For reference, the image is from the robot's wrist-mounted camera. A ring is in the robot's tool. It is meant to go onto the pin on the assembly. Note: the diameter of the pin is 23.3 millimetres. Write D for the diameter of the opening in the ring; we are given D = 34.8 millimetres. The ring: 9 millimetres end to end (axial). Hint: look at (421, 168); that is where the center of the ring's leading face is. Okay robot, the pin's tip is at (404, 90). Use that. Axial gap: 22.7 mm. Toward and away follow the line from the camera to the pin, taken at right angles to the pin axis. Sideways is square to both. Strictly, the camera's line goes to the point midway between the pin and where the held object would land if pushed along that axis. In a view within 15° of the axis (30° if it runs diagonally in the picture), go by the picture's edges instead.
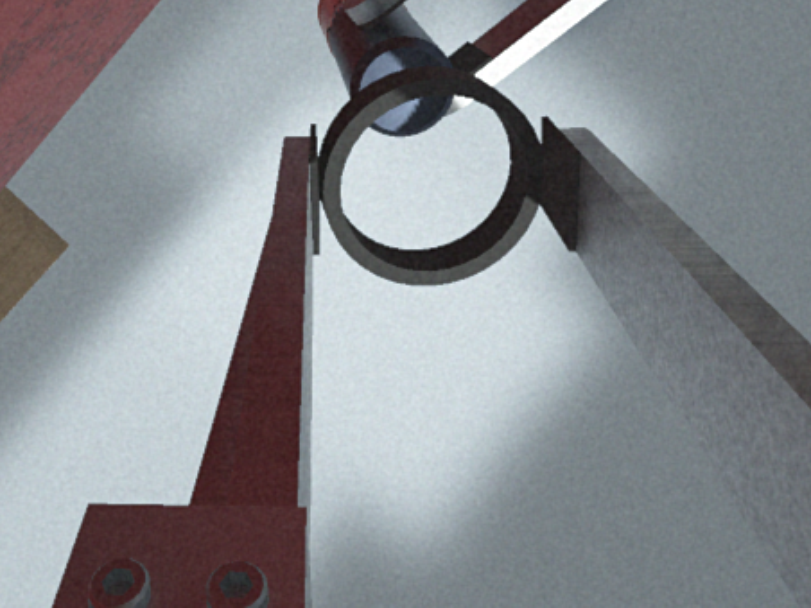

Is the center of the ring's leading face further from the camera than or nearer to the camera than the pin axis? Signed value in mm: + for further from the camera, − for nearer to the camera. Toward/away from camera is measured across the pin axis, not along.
7.1
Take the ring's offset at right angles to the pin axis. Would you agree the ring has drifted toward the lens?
No
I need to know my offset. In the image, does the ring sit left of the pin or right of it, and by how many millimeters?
Left of it, 4.5 mm
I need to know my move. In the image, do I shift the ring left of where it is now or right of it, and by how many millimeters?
Right of it, 4.5 mm
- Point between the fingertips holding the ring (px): (427, 163)
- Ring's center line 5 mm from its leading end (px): (429, 178)
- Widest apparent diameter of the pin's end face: 90 px
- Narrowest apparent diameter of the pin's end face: 83 px
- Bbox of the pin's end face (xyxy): [360, 47, 448, 131]
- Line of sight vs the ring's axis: 28 deg
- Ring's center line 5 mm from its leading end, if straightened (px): (427, 178)
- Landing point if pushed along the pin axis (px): (400, 126)
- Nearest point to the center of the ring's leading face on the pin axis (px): (426, 127)
